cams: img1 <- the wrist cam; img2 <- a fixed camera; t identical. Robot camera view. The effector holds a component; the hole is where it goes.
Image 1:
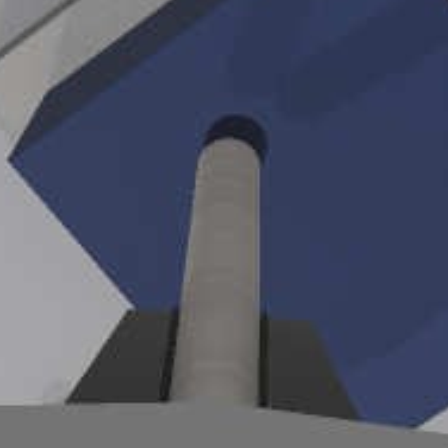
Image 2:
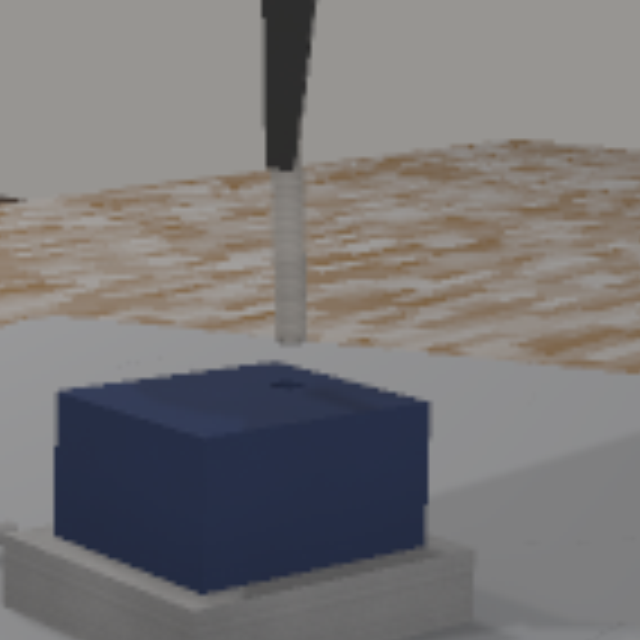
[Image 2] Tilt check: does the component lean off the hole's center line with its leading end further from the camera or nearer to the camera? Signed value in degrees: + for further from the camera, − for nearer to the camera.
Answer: 0
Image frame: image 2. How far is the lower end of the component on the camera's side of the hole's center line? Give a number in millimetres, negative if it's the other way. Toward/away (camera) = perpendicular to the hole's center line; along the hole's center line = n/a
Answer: -0.6
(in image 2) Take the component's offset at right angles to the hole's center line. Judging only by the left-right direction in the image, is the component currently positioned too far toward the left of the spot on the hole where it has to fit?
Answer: No
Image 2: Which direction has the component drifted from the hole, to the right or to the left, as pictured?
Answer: It has drifted to the right.
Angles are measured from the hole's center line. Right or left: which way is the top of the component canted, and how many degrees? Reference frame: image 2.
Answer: Left, 3 degrees
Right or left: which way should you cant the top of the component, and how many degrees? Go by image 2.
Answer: Right, 3 degrees
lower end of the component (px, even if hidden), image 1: (229, 164)
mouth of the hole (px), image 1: (235, 145)
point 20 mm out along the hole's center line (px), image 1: (232, 197)
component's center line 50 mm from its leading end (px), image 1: (215, 375)
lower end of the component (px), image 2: (291, 343)
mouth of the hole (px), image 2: (287, 385)
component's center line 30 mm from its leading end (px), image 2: (288, 217)
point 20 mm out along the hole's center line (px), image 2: (290, 301)
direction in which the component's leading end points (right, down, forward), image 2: [0.02, 1.00, 0.06]
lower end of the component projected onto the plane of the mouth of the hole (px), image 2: (290, 384)
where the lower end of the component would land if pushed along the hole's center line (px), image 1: (230, 140)
